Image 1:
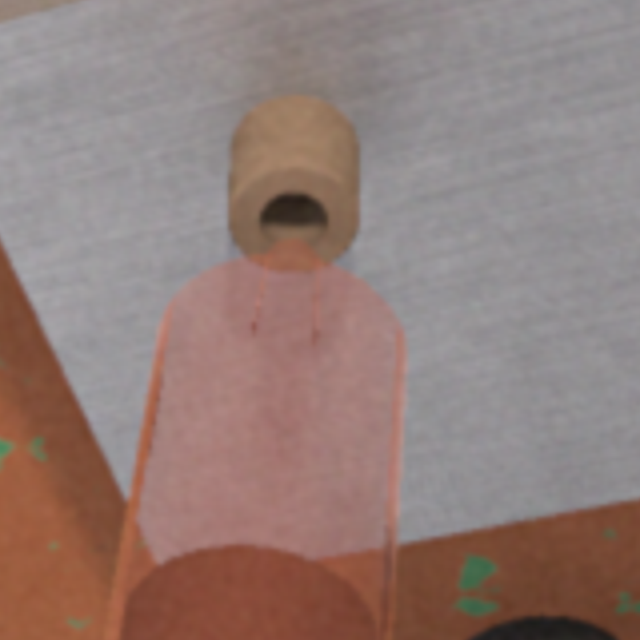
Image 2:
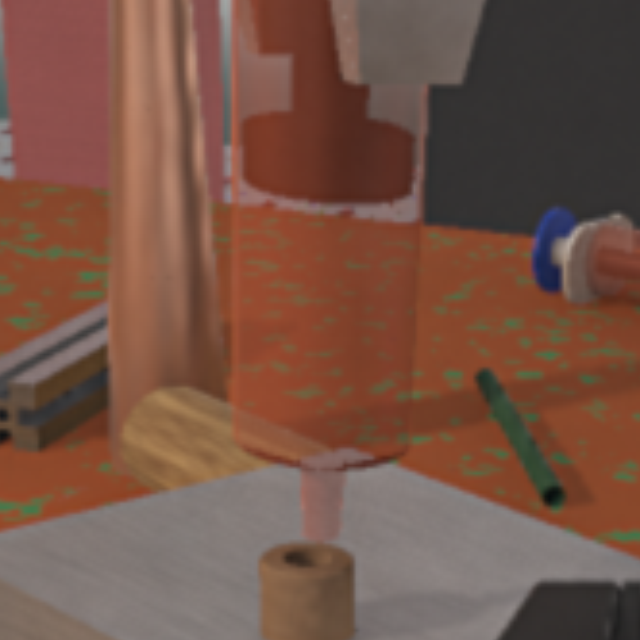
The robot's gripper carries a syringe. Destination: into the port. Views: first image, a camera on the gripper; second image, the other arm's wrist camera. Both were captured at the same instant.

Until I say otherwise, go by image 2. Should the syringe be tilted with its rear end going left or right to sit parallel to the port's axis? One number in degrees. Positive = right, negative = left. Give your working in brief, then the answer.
Tip at (321, 534)
50 mm back along its center line: (329, 130)
If it were straight, that would be at (317, 124)
The difference has a component of 11.6 px right
At about 9.1 px/mm, that's 11.6 / 9.1 = 1.3 mm
Its rear end leans asin(1.3 / 50) = 1° that way, so its tip points left
Answer: -1

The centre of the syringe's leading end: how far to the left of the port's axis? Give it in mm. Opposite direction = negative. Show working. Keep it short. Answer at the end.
Tip at (321, 534), port at (307, 557)
Gap along the axis ≈ 2.9 mm
Pushed straight in, it lands at (321, 555)
Its miss has a component of 14.2 px right
Scale that way ≈ 8.19 px/mm
Offset = 14.2 / 8.19 = 1.7 mm
Answer: -1.7

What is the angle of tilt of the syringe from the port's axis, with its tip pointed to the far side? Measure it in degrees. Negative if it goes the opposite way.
3

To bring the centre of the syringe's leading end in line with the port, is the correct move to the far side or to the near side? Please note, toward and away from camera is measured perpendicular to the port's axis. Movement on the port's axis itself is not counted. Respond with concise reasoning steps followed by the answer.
Image 2: tip at (321, 534), port at (307, 557)
Image 1: tip at (292, 259), port at (293, 221)
Let g be the gap along the axis, d the offset away from image 2's camera, and s the offset to the right in image 2
s ≈ 1.7 mm
In image 2 it looks 3.0 mm out along the axis: 0.93 g + 0.37 d = 3.0
In image 1 it looks 0.0 mm across the axis (right is positive): 0.92 d - 0.39 s = 0.0
Solving: g = 2.9 mm, d = 0.7 mm
Answer: near side
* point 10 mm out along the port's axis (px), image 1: (292, 294)
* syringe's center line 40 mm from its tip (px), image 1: (254, 594)
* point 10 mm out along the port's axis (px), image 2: (306, 482)
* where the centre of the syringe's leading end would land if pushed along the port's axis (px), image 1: (293, 239)
